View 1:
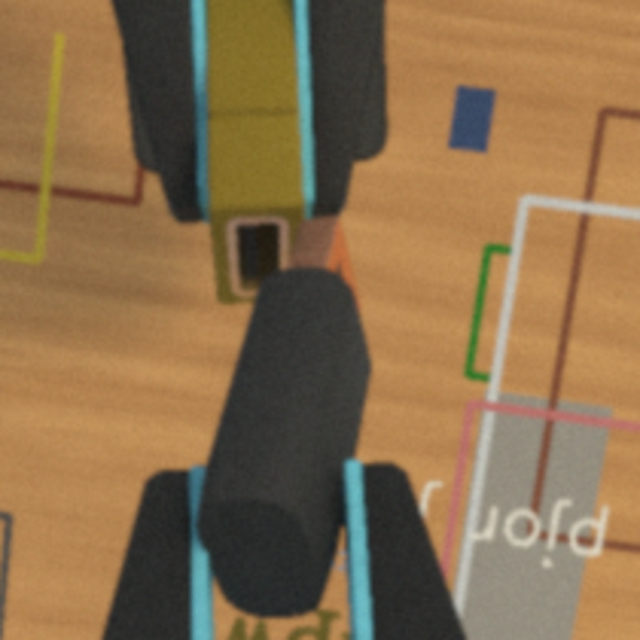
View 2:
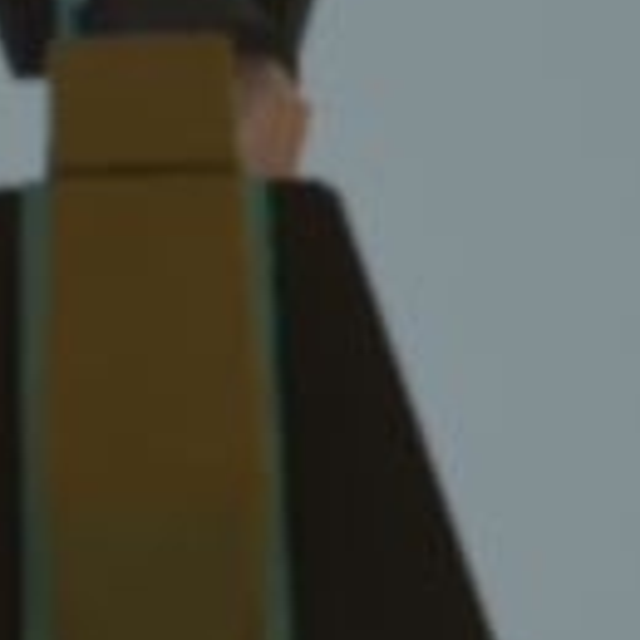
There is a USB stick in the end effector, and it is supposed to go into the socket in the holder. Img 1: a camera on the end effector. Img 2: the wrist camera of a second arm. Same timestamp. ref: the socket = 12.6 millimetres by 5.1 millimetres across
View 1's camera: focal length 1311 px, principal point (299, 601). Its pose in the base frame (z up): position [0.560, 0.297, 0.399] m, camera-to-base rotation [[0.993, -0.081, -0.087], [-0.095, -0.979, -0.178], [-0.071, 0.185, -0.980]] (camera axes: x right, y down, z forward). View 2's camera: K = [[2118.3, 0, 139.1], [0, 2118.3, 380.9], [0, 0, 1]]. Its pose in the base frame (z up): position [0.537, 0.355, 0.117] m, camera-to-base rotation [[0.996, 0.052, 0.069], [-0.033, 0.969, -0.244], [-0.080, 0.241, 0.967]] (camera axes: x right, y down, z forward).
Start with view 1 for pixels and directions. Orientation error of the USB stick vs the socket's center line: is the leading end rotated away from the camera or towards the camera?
Away
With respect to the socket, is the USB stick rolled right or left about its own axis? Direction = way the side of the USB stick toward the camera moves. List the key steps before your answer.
Across its leading end, its midline runs from (311, 266) to (351, 262)
Matched to the socket, that would run from (311, 262) to (351, 266)
So it's rolled about 15° left
So: Left
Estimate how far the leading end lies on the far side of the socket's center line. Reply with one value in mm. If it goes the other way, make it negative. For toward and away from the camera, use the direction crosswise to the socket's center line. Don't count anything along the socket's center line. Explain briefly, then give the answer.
View 1: leading end at (331, 264), socket at (258, 258)
View 2: leading end at (263, 184), socket at (142, 157)
Let g be the gap along the axis, d the offset away from view 1's camera, and s the offset to the right in view 1
s ≈ 8.2 mm
In view 1 it looks 0.9 mm out along the axis: 0.79 g + 0.62 d - 0.02 s = 0.9
In view 2 it looks -2.1 mm out along the axis: 0.59 g + 0.81 d - 0.02 s = -2.1
Solving: g = 7.5 mm, d = -7.9 mm
So: -7.9
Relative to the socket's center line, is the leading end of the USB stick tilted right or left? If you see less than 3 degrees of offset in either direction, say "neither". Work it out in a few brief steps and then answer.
Leading end at (331, 264)
30 mm back along its center line: (288, 445)
If it were straight, that would be at (346, 506)
The difference has a component of 55.8 px left
At about 10.17 px/mm, that's 55.8 / 10.17 = 5.5 mm
Its tail end leans asin(5.5 / 30) = 11° that way, so its leading end points right
So: Right
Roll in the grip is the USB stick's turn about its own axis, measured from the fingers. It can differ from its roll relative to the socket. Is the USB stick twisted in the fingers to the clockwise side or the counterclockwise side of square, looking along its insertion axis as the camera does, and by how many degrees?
the counterclockwise side, 13 degrees
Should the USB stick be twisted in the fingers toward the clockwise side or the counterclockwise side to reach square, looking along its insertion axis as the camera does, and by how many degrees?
the clockwise side, 13 degrees
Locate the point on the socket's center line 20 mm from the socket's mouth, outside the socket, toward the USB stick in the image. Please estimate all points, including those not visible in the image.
(263, 403)
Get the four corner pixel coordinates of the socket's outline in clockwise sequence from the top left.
(234, 223), (279, 222), (281, 290), (239, 291)
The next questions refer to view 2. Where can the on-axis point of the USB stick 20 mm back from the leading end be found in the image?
(197, 101)
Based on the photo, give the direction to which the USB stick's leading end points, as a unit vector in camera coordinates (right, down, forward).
[0.20, 0.40, -0.90]
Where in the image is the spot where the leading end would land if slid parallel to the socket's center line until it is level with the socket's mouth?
(270, 255)
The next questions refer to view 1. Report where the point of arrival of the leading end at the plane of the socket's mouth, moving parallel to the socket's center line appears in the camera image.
(328, 209)
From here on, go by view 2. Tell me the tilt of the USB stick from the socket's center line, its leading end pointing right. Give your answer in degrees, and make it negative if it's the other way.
12
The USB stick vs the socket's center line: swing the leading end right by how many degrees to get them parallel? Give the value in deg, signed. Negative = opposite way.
-12
